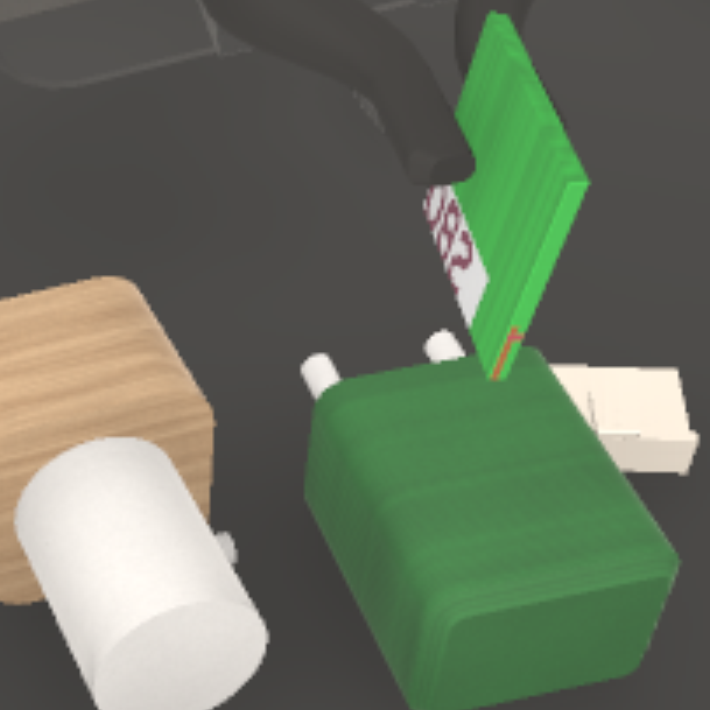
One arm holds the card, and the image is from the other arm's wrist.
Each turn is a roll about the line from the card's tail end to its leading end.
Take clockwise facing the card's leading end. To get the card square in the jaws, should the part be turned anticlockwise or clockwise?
Anticlockwise

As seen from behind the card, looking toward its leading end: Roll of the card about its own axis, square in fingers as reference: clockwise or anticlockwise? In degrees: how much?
17° anticlockwise

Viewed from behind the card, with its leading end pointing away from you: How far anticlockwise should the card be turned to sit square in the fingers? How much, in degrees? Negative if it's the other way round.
-17
